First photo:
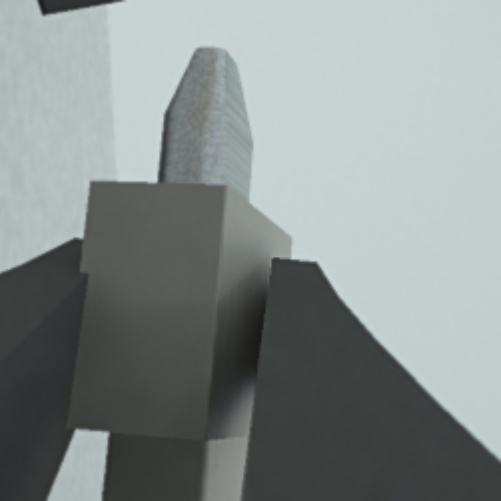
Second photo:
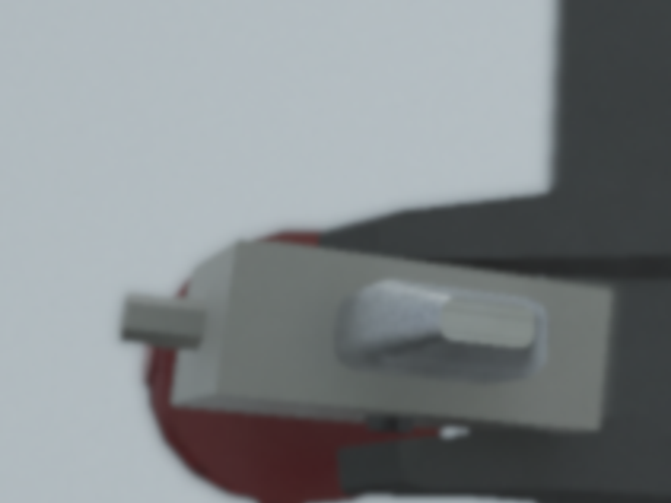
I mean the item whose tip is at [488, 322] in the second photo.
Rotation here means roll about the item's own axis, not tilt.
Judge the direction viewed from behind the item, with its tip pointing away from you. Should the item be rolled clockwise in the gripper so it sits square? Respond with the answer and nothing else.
Yes
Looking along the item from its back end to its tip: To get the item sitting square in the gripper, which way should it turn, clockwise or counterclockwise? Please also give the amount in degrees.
Clockwise, 11°
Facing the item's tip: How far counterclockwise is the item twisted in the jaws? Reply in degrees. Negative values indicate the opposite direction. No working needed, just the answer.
-11
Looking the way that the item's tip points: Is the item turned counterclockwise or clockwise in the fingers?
Counterclockwise
